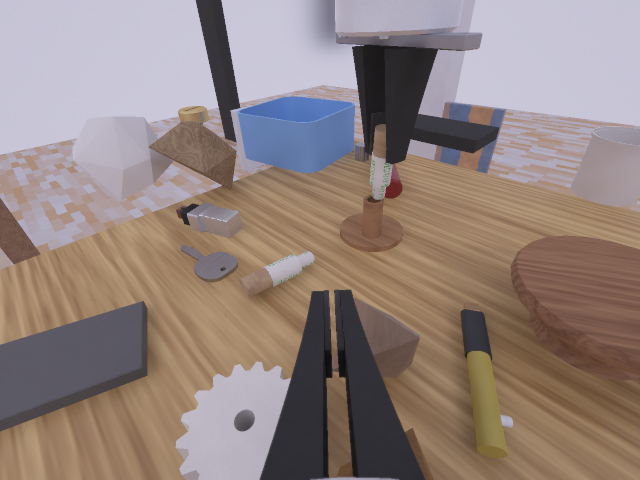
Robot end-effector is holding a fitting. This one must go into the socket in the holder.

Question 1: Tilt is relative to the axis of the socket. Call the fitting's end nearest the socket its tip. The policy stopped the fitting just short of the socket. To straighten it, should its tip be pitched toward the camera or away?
Its tip should be pitched toward the camera.

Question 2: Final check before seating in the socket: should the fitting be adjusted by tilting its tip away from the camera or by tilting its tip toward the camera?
It should be adjusted by tilting its tip 7° toward the camera.

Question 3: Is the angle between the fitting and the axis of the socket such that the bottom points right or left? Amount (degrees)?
1° left

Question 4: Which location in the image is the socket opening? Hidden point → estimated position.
[373, 199]

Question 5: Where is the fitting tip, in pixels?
[378, 196]

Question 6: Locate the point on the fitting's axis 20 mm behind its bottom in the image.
[380, 172]

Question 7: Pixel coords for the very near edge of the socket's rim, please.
[373, 202]

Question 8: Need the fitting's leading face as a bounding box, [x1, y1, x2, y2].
[373, 194, 383, 199]

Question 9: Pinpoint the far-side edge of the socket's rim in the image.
[373, 196]

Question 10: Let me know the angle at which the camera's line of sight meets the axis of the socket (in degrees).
62

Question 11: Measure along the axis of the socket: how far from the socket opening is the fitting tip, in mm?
0.6 mm

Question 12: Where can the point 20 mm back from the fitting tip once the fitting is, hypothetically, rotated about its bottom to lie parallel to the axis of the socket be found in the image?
[380, 171]

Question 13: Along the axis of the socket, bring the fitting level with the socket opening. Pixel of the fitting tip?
[378, 197]
